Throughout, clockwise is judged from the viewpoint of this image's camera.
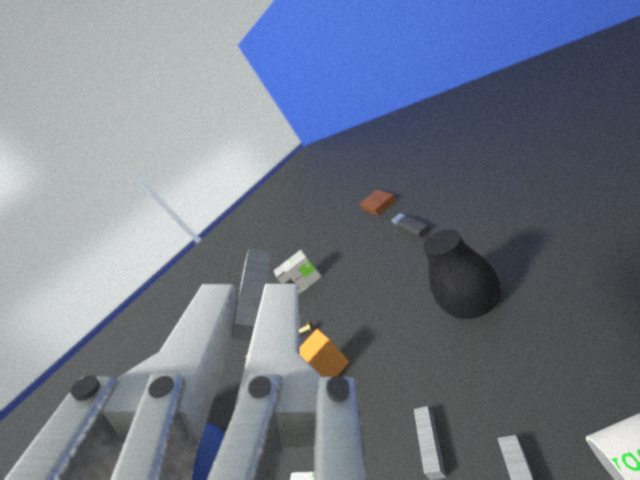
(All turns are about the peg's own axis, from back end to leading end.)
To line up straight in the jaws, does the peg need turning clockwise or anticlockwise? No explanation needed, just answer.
Anticlockwise
